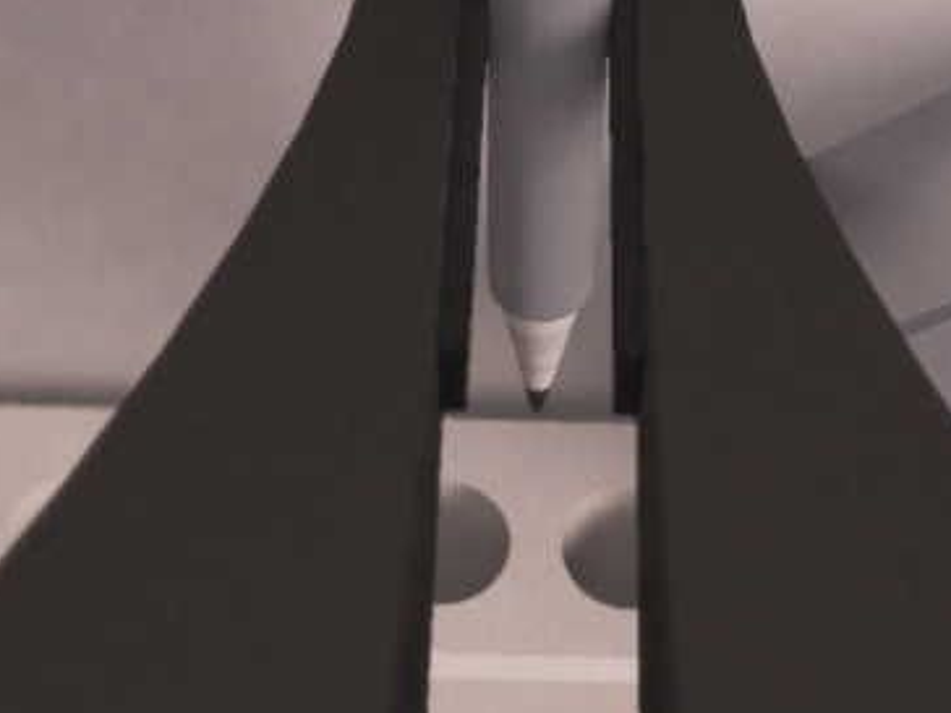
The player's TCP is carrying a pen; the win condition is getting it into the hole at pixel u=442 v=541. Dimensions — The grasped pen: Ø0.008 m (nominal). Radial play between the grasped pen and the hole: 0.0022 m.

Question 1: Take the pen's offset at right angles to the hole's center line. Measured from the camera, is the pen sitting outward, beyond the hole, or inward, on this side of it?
Outward

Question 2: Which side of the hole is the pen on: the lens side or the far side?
the far side

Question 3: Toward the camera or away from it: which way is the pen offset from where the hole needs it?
Away

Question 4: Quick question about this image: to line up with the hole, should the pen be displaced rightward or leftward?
It should be displaced leftward.

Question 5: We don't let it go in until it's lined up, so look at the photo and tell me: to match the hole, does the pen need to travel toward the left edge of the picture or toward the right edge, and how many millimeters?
Toward the left edge, 8 mm
